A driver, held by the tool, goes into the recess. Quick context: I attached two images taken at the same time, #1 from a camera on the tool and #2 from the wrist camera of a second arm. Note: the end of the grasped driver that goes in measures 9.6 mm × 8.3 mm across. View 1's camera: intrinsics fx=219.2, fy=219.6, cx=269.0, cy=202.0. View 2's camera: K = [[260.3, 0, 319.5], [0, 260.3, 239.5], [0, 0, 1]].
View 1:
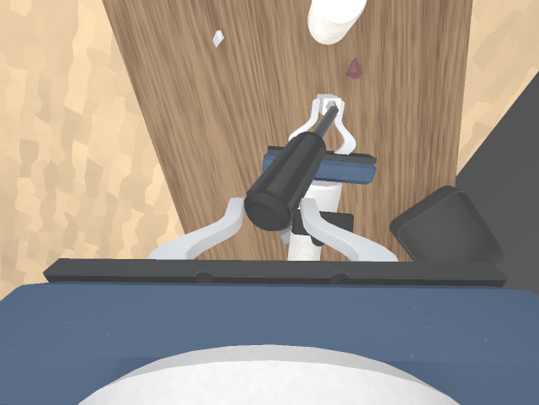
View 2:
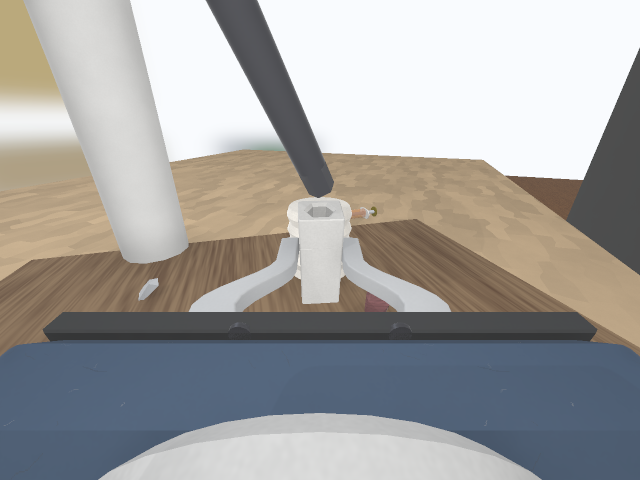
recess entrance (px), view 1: (331, 106)
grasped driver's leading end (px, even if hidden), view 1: (333, 110)
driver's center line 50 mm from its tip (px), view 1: (319, 132)
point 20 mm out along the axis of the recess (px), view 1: (336, 109)
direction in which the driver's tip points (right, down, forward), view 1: [0.42, -0.61, 0.67]
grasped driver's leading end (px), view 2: (322, 189)
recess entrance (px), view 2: (320, 209)
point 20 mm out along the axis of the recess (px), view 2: (320, 155)
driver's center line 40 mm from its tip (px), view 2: (262, 64)
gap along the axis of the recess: 9 mm
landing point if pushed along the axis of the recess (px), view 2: (321, 212)
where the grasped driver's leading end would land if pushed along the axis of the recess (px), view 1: (331, 109)
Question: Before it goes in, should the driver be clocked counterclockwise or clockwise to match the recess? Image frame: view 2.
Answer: clockwise
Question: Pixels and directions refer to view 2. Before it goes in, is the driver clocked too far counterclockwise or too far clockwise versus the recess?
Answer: counterclockwise
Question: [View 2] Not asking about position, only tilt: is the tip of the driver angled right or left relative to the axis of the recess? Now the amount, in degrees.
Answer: right, 22 degrees
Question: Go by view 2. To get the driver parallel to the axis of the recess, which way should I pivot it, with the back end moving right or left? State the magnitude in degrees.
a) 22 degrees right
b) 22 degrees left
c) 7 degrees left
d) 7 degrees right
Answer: a
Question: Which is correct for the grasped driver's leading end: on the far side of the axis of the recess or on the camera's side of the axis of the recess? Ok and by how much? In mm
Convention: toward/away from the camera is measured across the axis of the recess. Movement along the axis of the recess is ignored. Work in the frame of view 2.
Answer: camera's side, 2 mm
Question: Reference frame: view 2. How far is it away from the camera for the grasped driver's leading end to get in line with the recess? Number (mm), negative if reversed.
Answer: 2
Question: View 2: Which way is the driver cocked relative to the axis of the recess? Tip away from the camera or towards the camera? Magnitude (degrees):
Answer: away, 14 degrees
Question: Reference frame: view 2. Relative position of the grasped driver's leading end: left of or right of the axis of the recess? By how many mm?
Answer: right, 1 mm
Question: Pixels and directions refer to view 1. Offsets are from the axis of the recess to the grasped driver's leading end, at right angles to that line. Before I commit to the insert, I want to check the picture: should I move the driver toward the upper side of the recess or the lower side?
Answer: Move it toward the upper side in the picture.
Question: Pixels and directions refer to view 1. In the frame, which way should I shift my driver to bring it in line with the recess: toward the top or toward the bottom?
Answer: top
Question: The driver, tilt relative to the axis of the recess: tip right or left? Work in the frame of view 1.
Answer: right
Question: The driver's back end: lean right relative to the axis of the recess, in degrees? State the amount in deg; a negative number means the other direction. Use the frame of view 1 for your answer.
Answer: -23
